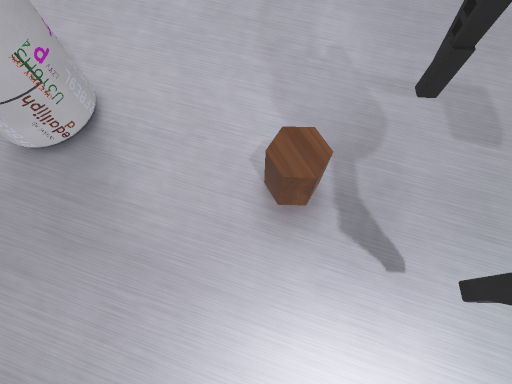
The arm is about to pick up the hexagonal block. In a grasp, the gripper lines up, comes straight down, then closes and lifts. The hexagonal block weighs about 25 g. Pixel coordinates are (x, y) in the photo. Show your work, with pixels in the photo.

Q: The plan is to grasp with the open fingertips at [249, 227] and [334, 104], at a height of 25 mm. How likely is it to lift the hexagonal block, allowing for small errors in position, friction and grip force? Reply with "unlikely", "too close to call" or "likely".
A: Way in: clear.
The fingers overlap it by 18 mm from their tips.
Width at the pads: 38 mm
Once gripped, the pads press on it head-on.
Weight: about 25 g
Center of mass: [295, 168], 2 mm horizontally from the middle of where it's gripped
The pads can hold that.
Answer: likely
